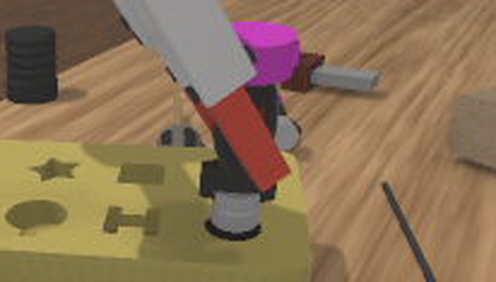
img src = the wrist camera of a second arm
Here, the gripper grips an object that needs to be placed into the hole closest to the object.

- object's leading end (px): (234, 220)
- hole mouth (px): (233, 226)
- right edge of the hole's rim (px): (259, 228)
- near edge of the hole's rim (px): (231, 239)
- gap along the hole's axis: 2.0 mm
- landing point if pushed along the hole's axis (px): (233, 226)
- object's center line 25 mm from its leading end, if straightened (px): (242, 145)
